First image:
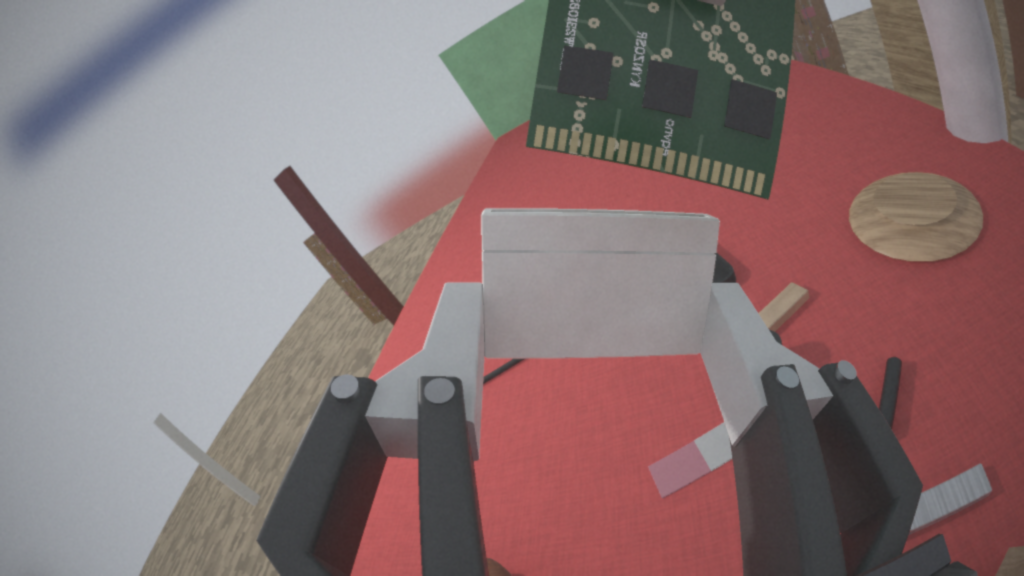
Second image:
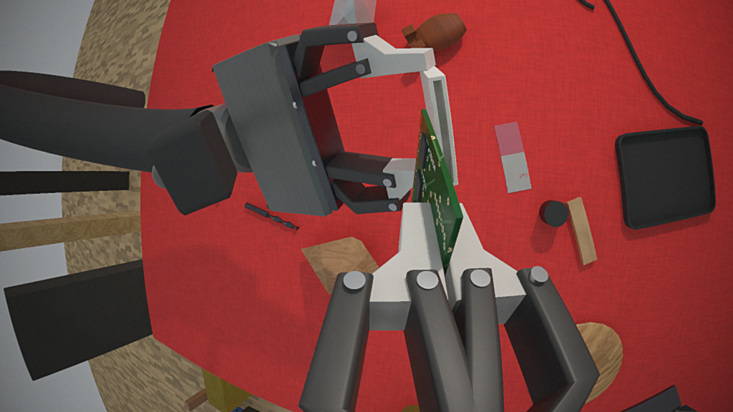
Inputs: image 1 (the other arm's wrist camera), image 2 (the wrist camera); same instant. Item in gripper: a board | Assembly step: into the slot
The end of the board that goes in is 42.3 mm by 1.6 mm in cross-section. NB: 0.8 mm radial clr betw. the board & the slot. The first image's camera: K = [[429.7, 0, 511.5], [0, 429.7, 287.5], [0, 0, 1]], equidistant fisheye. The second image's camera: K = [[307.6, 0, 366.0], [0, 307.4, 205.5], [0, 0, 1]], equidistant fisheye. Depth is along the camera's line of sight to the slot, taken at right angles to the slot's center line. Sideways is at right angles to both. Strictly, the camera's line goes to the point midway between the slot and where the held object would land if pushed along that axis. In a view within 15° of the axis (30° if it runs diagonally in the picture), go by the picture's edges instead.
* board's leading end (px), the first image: (650,170)
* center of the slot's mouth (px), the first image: (604,211)
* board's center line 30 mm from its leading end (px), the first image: (675,2)
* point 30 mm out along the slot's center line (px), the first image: (607,58)
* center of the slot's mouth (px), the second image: (445,135)
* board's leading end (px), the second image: (417,160)
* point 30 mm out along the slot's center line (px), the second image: (462,169)
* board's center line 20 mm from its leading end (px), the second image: (425,195)
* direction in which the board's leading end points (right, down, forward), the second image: [0.01, -0.67, 0.75]
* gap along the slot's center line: 9 mm
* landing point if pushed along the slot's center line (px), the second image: (415,151)
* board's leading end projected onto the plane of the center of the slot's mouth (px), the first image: (647,224)

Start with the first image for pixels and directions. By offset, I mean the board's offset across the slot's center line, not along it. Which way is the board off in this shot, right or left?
It's off to the right.

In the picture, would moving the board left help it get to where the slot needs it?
Yes

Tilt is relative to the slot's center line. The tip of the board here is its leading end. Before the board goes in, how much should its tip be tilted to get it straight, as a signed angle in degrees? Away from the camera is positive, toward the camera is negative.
+3°

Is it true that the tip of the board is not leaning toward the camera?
No

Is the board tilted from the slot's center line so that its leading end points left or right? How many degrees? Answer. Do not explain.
left, 8 degrees

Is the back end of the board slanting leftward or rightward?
It slants rightward.

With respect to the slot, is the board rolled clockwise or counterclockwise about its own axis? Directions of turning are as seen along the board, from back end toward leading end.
clockwise

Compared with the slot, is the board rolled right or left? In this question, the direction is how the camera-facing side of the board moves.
left

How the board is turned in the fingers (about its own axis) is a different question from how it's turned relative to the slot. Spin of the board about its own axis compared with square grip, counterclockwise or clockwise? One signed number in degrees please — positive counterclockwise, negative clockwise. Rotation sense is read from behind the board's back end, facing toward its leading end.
0

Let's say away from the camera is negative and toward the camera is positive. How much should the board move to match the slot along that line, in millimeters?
-11 mm
